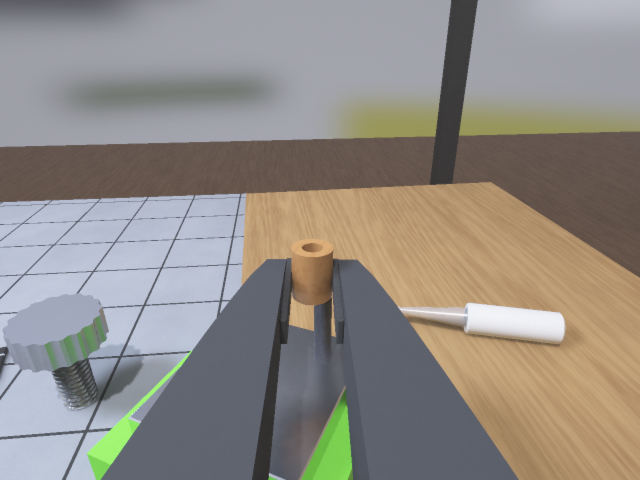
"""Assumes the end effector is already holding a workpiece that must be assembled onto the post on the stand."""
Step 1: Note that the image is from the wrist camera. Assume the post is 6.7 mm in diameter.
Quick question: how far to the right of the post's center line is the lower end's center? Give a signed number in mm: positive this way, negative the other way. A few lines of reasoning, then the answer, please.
Lower end at (312, 294), post at (322, 298)
Gap along the axis ≈ 2.5 mm
Pushed straight on, it lands at (312, 300)
Its miss has a component of 10.8 px to the left
Scale that way ≈ 2.72 px/mm
Offset = 10.8 / 2.72 = 4.0 mm
Final answer: -4.0

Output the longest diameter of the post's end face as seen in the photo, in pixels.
18 px

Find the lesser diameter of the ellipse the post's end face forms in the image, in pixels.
10 px

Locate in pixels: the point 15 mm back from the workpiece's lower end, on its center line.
(312, 258)

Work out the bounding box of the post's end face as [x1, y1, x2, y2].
[313, 293, 331, 303]

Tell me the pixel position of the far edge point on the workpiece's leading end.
(312, 284)

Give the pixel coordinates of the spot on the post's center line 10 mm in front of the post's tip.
(322, 275)

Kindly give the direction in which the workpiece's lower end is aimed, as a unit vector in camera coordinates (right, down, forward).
[-0.01, 0.91, 0.42]

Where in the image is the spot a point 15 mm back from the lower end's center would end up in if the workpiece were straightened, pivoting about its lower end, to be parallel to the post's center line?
(311, 258)
